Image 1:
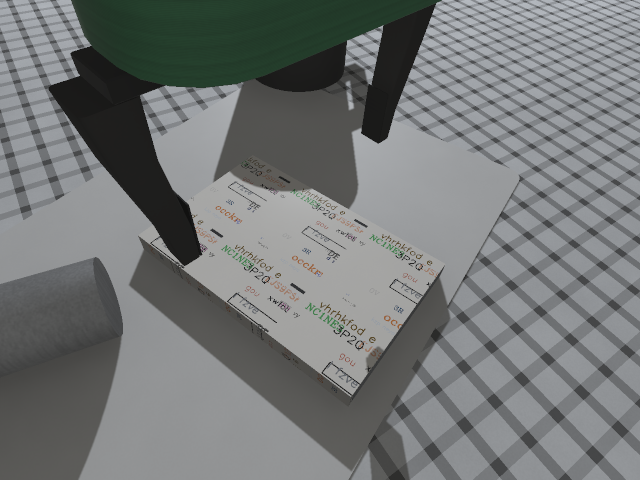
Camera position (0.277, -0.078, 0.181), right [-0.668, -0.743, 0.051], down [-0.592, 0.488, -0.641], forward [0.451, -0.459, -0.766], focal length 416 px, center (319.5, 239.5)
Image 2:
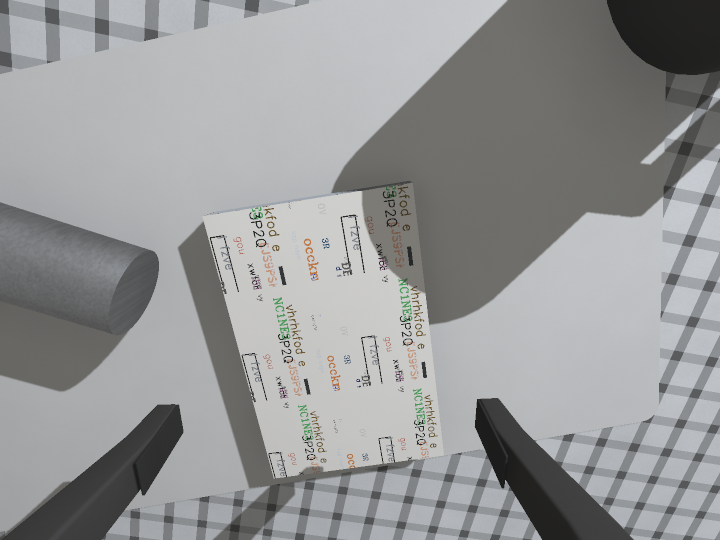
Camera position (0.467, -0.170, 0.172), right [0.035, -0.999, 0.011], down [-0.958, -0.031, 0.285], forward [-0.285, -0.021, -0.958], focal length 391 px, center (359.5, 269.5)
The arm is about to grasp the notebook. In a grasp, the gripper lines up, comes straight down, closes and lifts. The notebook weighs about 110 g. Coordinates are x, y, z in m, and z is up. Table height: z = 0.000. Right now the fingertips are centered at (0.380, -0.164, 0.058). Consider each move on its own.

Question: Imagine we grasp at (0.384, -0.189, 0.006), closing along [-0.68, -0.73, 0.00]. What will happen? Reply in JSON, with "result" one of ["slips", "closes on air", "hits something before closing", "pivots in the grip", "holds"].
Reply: {"result": "hits something before closing"}

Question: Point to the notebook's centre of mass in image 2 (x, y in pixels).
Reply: (335, 341)

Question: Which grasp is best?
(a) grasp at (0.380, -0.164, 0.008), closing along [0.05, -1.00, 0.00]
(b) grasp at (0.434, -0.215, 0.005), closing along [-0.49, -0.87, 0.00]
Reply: (a)

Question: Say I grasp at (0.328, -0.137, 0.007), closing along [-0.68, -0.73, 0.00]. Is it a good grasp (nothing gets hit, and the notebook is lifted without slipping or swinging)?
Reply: No.

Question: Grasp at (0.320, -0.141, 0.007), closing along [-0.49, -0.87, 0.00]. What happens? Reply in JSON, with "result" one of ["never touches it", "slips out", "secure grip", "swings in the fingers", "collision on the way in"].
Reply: {"result": "slips out"}

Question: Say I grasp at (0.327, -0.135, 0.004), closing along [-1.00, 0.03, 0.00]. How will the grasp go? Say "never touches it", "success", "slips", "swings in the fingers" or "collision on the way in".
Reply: collision on the way in

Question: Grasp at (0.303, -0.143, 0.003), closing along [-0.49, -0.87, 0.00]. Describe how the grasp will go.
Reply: A finger catches its edge, and pushes it aside.
